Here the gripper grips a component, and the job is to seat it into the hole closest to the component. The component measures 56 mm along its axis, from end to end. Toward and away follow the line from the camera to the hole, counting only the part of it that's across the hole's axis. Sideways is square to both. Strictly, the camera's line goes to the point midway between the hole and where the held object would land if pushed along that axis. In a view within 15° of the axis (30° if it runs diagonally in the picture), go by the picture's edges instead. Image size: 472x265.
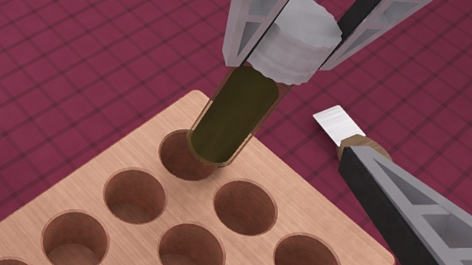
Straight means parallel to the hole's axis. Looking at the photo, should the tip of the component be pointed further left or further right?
It should be pointed further right.

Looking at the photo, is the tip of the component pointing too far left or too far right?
It's pointing too far left.

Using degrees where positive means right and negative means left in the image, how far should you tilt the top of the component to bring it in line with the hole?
-9.1°

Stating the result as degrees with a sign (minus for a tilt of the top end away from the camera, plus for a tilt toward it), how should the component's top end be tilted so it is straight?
+9.6°

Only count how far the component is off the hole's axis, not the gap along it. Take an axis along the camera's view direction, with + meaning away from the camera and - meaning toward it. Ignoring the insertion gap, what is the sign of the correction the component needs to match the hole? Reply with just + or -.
-

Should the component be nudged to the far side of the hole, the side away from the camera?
No

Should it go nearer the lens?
Yes

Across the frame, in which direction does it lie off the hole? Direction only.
right
